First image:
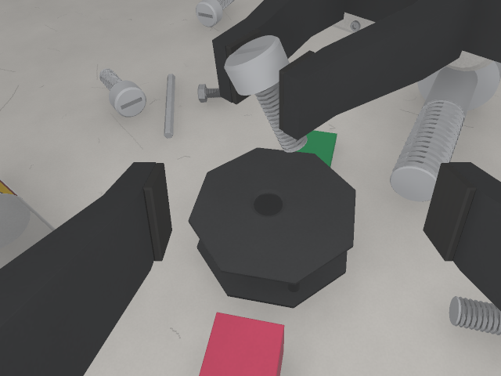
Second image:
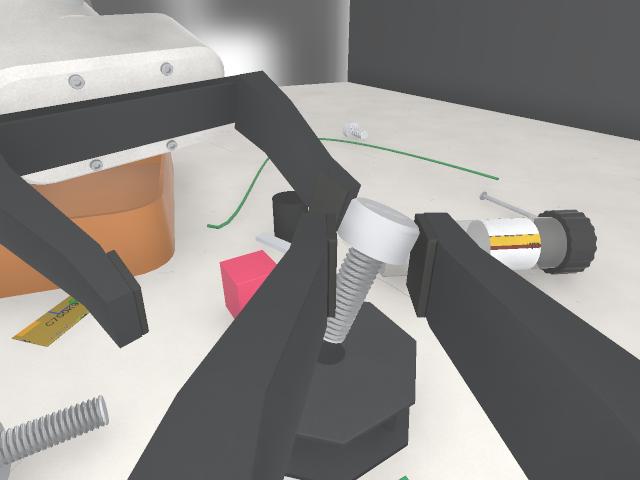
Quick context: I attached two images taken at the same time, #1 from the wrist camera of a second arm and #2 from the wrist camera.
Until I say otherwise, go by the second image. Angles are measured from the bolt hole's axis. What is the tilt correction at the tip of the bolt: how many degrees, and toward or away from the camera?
10.0° away from the camera
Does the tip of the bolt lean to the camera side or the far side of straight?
It leans to the camera side, by 10.0°.
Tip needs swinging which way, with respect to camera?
Away from the camera.
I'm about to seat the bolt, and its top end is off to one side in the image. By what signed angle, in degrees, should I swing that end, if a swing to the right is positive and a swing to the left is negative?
-22.5°
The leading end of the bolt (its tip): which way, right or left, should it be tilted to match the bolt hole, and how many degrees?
Right, 22.5°
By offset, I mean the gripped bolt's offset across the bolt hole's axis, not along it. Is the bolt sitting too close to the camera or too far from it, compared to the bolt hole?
Too close
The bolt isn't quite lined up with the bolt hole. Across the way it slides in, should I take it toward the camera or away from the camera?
away
